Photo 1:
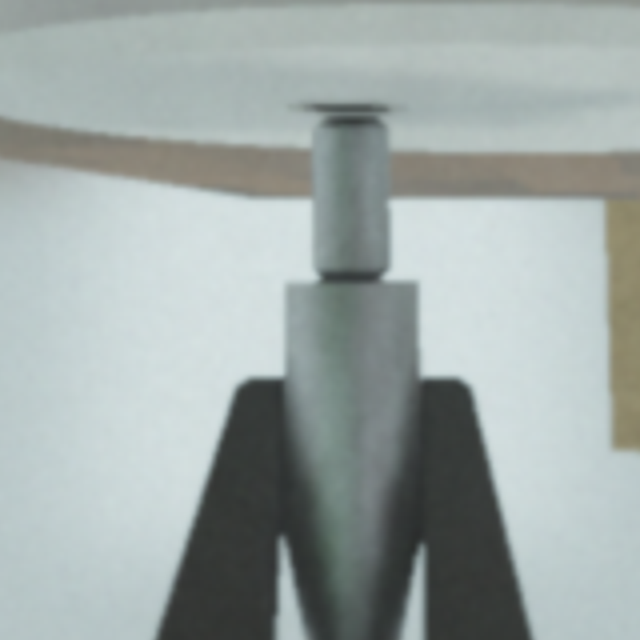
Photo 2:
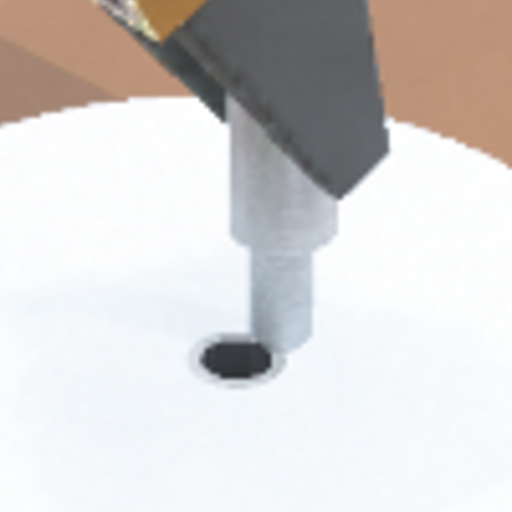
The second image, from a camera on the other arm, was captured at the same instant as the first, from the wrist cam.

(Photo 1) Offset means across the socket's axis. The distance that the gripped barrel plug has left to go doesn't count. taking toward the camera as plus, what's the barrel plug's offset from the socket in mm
-5 mm

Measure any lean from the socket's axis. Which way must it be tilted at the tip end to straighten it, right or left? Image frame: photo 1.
right

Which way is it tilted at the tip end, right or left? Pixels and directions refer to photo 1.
left

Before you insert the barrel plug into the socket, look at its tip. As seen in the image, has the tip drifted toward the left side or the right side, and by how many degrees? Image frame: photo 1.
The left side, 2 degrees
